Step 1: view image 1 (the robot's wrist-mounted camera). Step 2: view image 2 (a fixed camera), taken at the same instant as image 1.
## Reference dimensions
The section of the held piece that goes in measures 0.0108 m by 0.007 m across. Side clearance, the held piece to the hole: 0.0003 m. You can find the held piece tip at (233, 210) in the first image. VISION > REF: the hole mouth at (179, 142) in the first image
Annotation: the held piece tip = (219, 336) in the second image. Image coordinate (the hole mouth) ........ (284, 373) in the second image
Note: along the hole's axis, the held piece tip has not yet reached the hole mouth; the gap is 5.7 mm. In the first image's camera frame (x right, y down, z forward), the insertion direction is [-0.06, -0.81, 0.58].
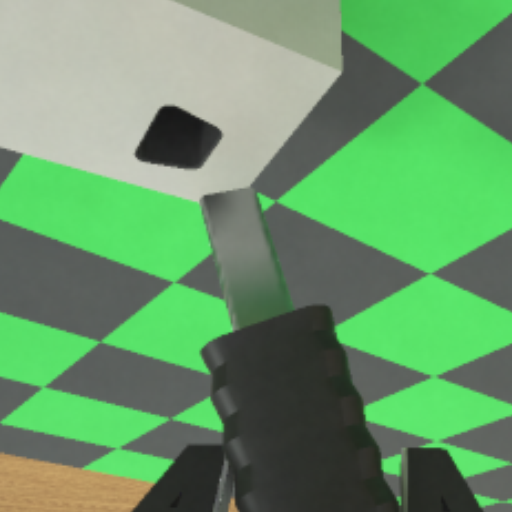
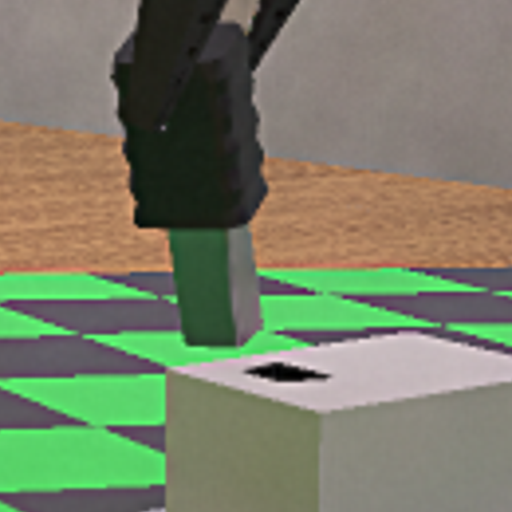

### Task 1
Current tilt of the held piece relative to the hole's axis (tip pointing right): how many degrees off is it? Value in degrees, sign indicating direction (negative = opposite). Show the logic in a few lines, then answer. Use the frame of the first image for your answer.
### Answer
Tip at (233, 210)
30 mm back along its center line: (300, 437)
If it were straight, that would be at (212, 452)
The difference has a component of 85.7 px right
At about 9.69 px/mm, that's 85.7 / 9.69 = 8.8 mm
Its back end leans asin(8.8 / 30) = 17° that way, so its tip points left
Answer: -17
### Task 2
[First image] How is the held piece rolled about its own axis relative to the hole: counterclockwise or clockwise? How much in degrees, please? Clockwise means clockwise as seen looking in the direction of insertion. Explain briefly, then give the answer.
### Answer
Across its tip, its midline runs from (208, 218) to (258, 202)
Matched to the hole, that would run from (209, 209) to (257, 211)
So it's rolled about 35° counterclockwise
Answer: 35° counterclockwise
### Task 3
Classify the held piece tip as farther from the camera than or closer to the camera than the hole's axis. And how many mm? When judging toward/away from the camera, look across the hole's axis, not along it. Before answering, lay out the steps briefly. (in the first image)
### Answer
The first image: tip at (233, 210), hole at (179, 142)
The second image: tip at (219, 336), hole at (284, 373)
Let g be the gap along the axis, d the offset away from the first image's camera, and s the offset to the right in the first image
s ≈ 7.5 mm
In the first image it looks 7.6 mm out along the axis: 0.78 g + 0.62 d - 0.03 s = 7.6
In the second image it looks -8.6 mm across the axis (right is positive): -0.84 d - 0.54 s = -8.6
Solving: g = 5.7 mm, d = 5.4 mm
Answer: 5.4 mm farther
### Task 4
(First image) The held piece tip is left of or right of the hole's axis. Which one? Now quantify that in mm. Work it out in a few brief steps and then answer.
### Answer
Tip at (233, 210), hole at (179, 142)
Gap along the axis ≈ 5.7 mm
Pushed straight in, it lands at (236, 174)
Its miss has a component of 60.5 px right
Scale that way ≈ 8.07 px/mm
Offset = 60.5 / 8.07 = 7.5 mm
Answer: 7.5 mm right
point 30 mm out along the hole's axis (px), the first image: (143, 377)
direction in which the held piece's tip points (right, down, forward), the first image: [-0.36, -0.78, 0.51]
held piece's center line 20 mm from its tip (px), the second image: (200, 202)
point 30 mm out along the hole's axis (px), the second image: (286, 154)
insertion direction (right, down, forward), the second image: [0.02, 0.99, 0.16]
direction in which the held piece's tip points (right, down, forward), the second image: [0.19, 0.90, 0.40]
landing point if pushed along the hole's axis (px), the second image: (219, 377)
